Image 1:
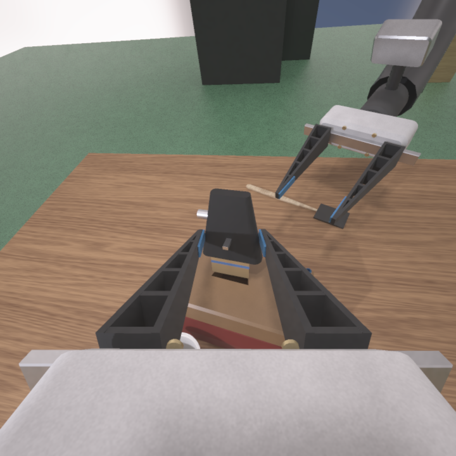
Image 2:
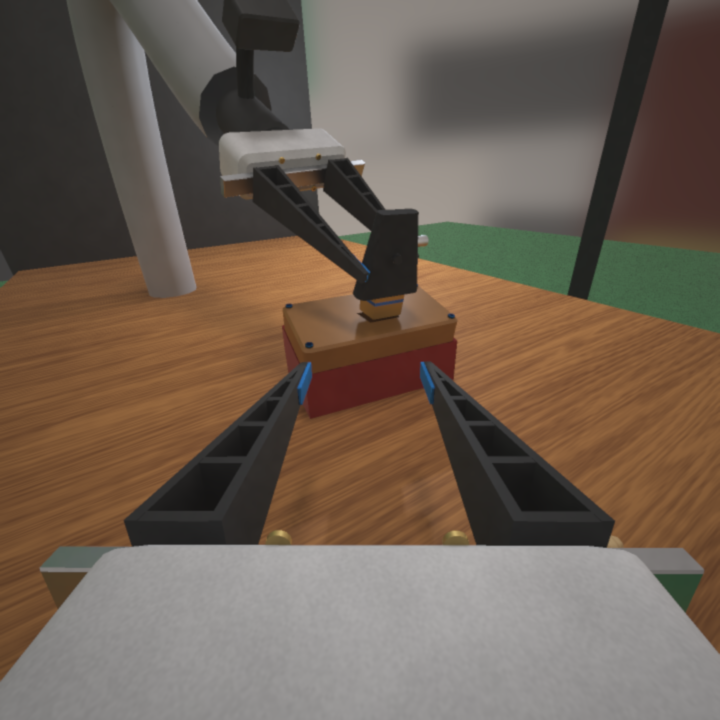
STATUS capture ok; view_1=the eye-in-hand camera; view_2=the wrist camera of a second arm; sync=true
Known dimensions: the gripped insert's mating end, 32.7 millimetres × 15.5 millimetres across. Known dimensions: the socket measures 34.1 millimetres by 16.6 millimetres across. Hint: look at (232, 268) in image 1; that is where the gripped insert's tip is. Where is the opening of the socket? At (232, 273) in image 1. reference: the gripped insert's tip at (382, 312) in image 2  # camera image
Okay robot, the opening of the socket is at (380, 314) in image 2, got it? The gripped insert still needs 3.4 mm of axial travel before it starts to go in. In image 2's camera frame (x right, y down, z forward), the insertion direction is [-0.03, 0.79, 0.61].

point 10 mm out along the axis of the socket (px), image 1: (232, 265)
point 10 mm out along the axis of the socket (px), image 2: (381, 303)
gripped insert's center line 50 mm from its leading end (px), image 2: (392, 250)
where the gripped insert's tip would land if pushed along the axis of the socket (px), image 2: (382, 315)
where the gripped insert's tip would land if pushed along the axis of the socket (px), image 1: (232, 271)

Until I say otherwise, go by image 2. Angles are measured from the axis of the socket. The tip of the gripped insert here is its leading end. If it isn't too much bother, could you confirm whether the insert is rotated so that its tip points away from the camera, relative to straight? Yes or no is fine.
Yes

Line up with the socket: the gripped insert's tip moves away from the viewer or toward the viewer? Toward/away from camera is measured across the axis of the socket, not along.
away
